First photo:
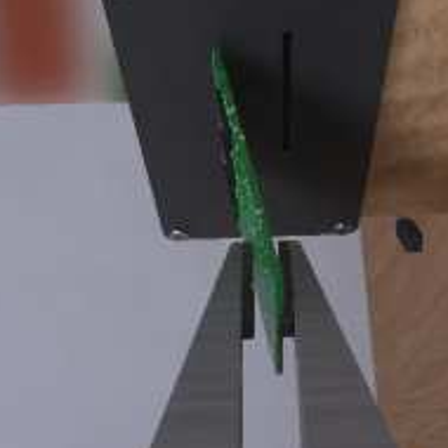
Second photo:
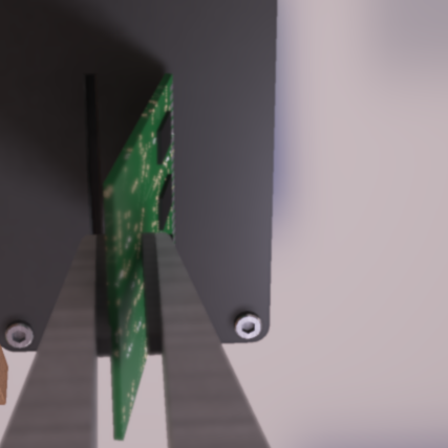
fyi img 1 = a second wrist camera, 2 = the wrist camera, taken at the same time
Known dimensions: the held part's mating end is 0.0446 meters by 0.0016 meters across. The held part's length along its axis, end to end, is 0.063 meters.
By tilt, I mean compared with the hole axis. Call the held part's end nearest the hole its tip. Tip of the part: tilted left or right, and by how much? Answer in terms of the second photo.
Right by 12°

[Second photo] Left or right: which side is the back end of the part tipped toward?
Left

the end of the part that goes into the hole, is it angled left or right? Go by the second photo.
right

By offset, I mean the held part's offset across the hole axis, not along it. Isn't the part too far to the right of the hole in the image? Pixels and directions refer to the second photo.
Yes

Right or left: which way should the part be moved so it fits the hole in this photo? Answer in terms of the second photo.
left

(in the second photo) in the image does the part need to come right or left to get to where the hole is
left
